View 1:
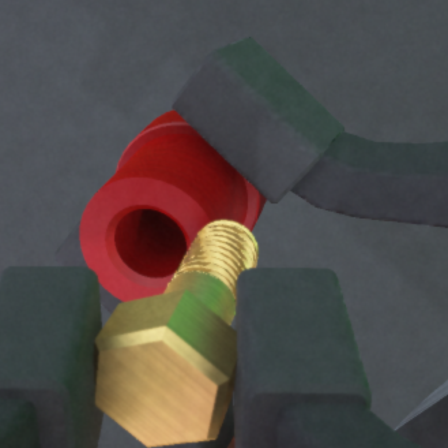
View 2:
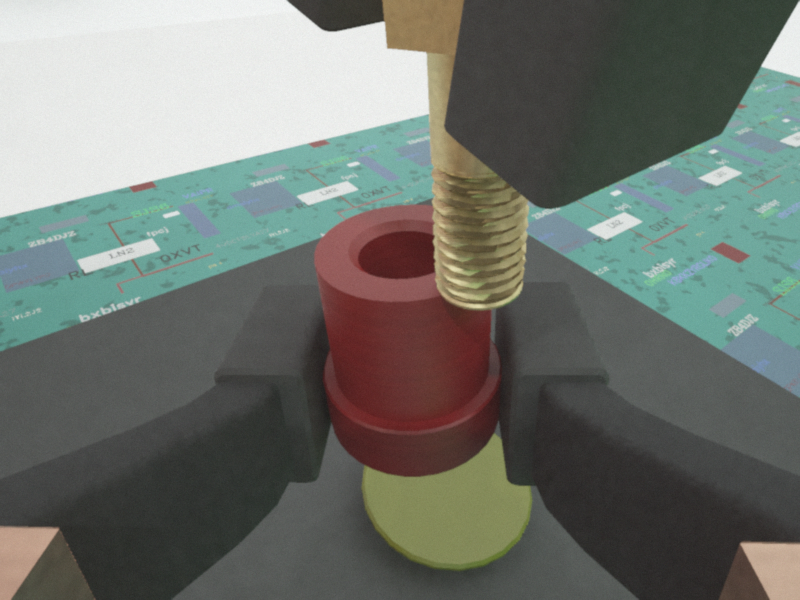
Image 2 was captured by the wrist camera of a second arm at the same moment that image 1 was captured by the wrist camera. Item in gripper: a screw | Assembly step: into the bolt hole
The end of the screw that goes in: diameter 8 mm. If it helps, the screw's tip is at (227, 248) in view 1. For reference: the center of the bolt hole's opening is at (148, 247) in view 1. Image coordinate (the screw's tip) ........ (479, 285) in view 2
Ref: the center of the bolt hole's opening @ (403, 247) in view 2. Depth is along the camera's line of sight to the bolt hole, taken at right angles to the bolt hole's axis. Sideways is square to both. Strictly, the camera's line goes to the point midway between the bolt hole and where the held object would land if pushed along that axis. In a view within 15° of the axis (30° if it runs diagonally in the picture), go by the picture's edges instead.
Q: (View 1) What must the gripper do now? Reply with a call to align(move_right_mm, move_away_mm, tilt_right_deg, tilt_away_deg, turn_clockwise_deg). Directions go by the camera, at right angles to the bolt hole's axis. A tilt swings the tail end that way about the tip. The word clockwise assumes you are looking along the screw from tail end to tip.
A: align(-8.2, 6.0, -1, -1, 0)
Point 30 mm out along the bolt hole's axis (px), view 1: (45, 389)
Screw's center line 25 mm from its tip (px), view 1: (166, 370)
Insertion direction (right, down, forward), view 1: [0.30, -0.50, 0.81]
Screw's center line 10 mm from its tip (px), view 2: (480, 185)
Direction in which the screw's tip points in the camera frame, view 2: [0.07, 0.79, 0.60]
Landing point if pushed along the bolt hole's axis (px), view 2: (479, 287)
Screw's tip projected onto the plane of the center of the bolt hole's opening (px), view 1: (227, 247)
